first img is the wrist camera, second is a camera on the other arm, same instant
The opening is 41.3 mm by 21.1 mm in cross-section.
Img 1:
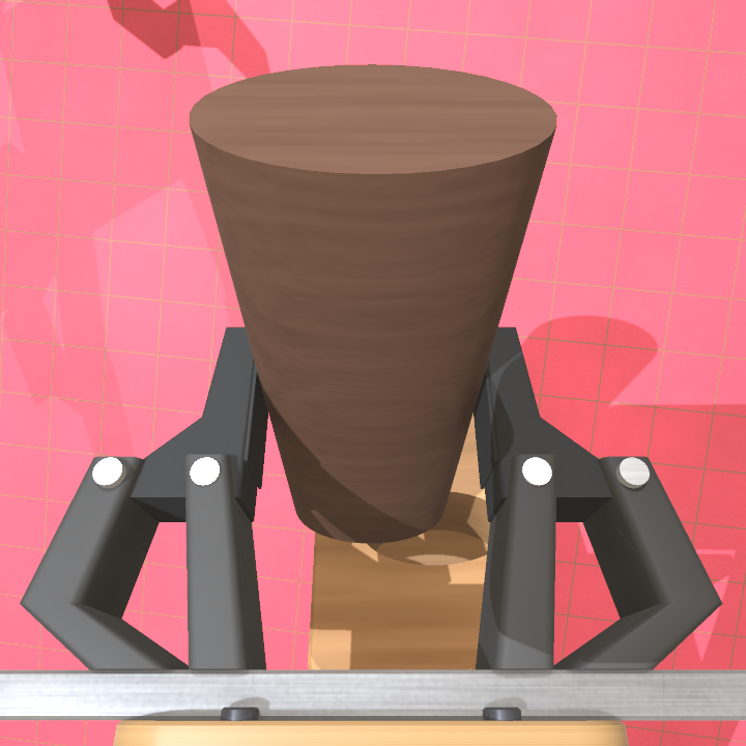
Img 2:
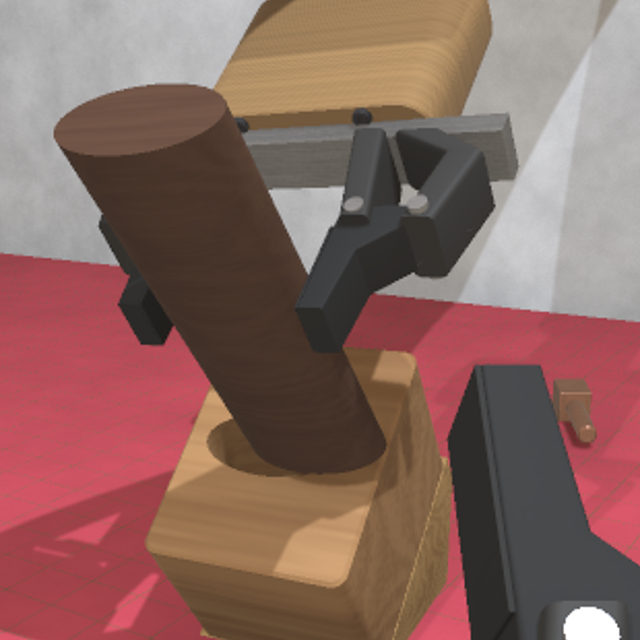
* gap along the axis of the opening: 9.3 mm
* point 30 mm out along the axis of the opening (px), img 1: (435, 485)
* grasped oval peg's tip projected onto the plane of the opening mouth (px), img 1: (372, 518)
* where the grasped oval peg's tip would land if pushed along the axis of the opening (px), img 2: (324, 461)
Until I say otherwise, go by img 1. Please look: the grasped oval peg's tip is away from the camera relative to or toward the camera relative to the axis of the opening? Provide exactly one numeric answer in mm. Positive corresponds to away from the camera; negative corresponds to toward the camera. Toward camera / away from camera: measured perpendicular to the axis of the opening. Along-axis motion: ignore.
4.2
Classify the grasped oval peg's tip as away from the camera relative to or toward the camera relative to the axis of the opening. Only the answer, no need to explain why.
away
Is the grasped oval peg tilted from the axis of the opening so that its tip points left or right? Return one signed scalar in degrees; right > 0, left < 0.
-5
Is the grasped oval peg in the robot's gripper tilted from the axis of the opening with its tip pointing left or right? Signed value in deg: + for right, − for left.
-5
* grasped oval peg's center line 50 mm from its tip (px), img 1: (370, 414)
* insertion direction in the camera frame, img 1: [0.08, 0.54, 0.84]
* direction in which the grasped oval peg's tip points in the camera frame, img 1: [0.00, 0.55, 0.83]
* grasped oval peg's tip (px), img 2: (317, 442)
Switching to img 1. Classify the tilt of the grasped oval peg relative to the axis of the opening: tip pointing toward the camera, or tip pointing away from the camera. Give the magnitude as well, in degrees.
0 degrees
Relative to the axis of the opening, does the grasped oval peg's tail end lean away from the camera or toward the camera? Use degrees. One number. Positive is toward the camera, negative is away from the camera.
0
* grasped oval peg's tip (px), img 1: (369, 506)
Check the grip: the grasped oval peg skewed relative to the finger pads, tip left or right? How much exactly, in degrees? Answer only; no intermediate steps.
0 degrees
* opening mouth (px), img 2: (271, 445)
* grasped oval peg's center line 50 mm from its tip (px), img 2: (253, 328)
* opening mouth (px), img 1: (434, 526)
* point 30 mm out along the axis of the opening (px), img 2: (242, 383)
